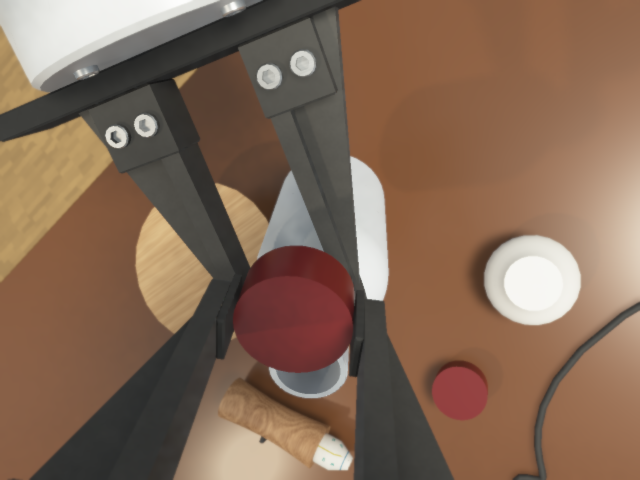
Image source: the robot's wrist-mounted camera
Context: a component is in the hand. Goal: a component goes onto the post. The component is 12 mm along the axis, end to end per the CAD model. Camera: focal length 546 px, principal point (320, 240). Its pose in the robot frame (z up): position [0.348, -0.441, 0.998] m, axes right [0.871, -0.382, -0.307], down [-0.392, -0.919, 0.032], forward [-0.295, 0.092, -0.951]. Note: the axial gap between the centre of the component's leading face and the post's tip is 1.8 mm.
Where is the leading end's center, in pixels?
(299, 292)
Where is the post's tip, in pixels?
(307, 369)
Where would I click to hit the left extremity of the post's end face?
(268, 363)
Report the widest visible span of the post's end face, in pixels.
79
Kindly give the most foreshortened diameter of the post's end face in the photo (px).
60
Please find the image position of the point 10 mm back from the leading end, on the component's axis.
(294, 319)
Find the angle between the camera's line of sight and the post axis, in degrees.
43
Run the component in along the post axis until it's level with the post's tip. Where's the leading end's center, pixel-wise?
(300, 288)
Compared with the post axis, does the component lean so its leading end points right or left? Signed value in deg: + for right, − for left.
0
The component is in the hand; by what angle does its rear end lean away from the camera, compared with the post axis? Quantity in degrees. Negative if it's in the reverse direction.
0
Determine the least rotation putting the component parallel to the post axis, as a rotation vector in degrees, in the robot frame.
[0, 0, 0]
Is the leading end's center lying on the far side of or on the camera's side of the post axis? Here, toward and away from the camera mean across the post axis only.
camera's side
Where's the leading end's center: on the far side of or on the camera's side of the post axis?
camera's side
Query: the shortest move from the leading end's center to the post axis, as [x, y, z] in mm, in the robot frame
[-10.5, -19.1, -10.8]
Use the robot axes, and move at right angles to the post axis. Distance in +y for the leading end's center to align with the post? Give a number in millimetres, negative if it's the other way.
-19.1
